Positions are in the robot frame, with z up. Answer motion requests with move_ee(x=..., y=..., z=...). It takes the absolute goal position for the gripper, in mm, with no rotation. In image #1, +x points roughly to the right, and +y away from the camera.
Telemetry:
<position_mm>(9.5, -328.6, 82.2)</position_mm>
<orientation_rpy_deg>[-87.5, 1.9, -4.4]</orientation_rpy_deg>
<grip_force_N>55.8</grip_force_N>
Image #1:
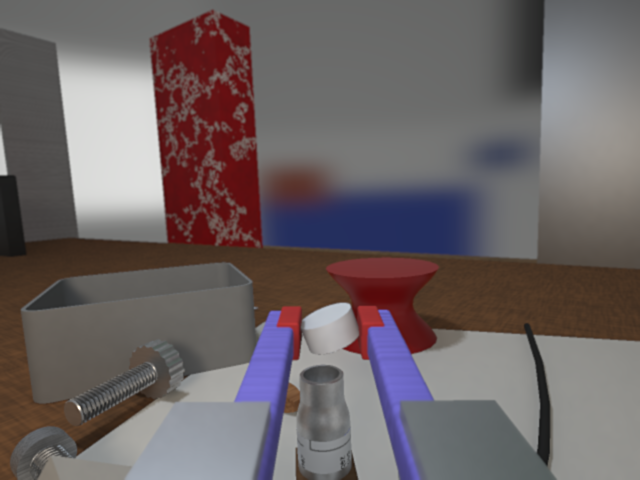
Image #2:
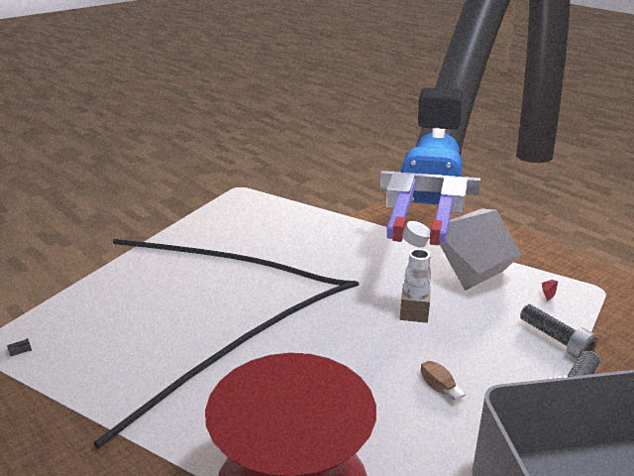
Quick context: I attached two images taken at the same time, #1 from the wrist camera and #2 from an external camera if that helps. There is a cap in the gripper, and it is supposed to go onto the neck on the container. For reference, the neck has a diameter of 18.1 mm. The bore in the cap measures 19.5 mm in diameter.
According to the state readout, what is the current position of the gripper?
(9.5, -328.6, 82.2)

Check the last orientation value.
[-87.5, 1.9, -4.4]

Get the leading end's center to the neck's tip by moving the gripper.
move_ee(x=3.4, y=-329.0, z=68.5)
